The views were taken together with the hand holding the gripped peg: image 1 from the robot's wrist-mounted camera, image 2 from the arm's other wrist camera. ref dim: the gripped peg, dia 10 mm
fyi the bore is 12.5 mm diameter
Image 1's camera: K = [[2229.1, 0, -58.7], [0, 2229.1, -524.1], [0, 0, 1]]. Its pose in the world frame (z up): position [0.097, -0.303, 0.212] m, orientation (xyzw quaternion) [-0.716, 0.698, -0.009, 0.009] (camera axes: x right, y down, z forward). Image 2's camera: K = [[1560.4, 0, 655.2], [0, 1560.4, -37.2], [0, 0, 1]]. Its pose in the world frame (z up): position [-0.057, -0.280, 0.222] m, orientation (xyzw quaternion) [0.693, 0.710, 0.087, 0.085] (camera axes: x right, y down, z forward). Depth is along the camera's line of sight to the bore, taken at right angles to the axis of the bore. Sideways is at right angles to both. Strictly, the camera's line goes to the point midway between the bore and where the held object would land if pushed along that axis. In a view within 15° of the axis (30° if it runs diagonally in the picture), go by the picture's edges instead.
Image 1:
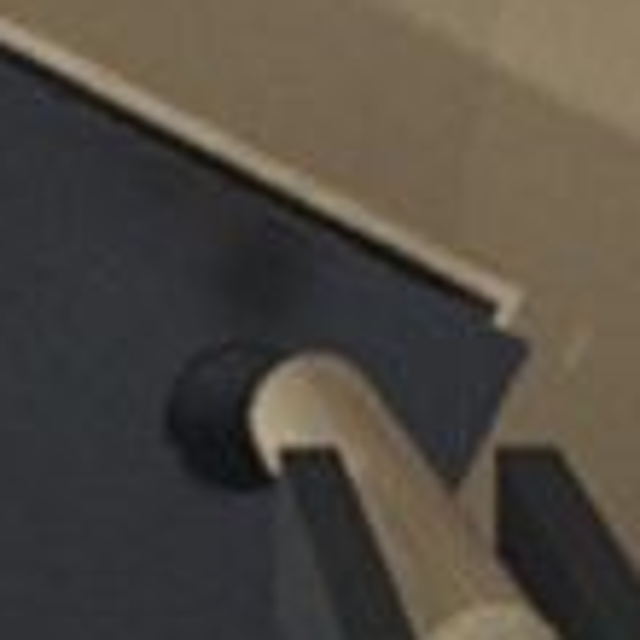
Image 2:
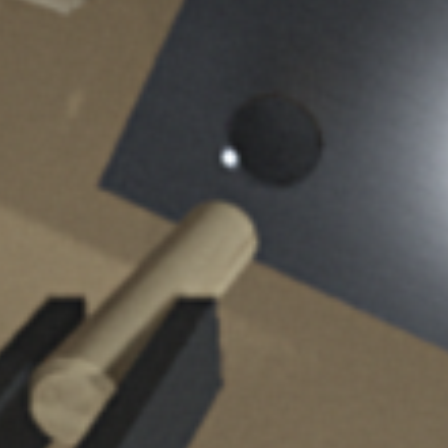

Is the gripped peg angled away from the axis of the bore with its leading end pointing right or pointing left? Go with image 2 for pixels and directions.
right

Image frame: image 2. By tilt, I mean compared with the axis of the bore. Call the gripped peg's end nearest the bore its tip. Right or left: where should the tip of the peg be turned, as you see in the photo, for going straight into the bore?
left

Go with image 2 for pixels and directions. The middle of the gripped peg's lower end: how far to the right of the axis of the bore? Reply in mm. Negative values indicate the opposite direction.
-3.4

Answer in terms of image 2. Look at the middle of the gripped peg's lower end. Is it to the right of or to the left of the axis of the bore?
left

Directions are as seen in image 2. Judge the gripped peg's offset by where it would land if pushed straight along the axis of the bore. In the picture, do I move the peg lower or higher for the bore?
Move it higher in the picture.

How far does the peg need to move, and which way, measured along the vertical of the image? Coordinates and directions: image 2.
7.1 mm toward the top
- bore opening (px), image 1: (243, 425)
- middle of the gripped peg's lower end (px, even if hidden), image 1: (311, 413)
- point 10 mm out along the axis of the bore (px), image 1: (259, 474)
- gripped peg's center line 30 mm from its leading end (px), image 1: (427, 589)
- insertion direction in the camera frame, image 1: [0.00, 0.02, 1.00]
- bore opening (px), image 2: (272, 142)
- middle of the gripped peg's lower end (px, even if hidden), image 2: (221, 234)
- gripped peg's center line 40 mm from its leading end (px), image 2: (84, 388)
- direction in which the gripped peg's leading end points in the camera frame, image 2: [0.09, -0.24, 0.97]
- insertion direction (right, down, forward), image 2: [0.00, -0.24, 0.97]
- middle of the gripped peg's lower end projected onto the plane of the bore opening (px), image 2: (250, 189)
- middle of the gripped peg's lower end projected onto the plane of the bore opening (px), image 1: (282, 343)

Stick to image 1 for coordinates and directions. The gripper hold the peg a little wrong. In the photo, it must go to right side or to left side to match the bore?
Left side

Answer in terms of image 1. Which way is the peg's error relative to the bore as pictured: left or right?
Right
